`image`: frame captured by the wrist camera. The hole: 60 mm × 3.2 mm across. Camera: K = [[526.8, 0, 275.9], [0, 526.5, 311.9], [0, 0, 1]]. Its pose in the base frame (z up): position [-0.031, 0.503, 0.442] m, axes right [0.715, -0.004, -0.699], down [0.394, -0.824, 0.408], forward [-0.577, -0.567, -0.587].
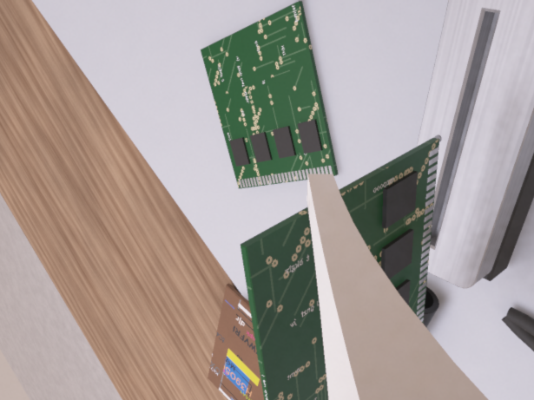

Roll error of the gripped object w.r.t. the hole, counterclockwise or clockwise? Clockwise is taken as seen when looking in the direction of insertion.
counterclockwise

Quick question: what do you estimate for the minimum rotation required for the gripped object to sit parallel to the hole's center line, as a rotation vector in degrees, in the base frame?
[-5, 0, 0]

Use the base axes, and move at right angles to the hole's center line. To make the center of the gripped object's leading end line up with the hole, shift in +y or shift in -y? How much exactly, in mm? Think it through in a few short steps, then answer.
Move down in the image ≈ -20.7 mm, along [0.66, -0.75, 0.00]
Move away from the camera ≈ -9.8 mm, along [-0.75, -0.66, 0.00]
y: -20.7 × -0.75 + -9.8 × -0.66 = 22.0 mm
=> +y, 22.0 mm

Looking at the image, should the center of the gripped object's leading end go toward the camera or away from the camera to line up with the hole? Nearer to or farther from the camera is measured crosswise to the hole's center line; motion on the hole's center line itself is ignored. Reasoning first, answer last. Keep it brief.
Leading end at x=427, y=251, hole at x=455, y=144
Gap along the axis ≈ 17.8 mm
Pushed straight in, it lands at x=461, y=229
Its miss has a component of 33.9 px away from the camera
Scale that way ≈ 3.46 px/mm
Offset = 33.9 / 3.46 = 9.8 mm
=> toward

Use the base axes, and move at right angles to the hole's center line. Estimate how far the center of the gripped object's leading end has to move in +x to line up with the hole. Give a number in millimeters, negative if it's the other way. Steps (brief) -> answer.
Move down in the image ≈ -20.7 mm, along [0.66, -0.75, 0.00]
Move away from the camera ≈ -9.8 mm, along [-0.75, -0.66, 0.00]
x: -20.7 × 0.66 + -9.8 × -0.75 = -6.3 mm
=> -6.3

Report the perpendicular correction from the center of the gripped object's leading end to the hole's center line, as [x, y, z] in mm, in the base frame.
[-6.4, 22.0, 0.0]

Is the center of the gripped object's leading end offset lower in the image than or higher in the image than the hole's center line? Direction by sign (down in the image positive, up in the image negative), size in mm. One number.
20.7

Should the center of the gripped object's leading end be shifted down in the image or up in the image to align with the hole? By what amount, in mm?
up, 20.7 mm

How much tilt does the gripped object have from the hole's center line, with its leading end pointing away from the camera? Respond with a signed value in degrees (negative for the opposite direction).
-4

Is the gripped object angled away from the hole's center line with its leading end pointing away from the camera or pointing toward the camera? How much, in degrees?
toward, 4°

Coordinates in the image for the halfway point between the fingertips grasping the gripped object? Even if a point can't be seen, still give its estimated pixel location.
x=312, y=332

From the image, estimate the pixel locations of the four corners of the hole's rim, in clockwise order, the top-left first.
x=483, y=11, x=496, y=13, x=433, y=247, x=424, y=243

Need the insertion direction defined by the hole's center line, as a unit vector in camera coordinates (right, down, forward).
[0.70, -0.41, 0.59]

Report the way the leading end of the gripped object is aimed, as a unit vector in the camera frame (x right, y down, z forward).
[0.70, -0.48, 0.53]

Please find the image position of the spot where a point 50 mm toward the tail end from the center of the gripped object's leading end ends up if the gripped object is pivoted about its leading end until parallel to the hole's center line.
x=293, y=336
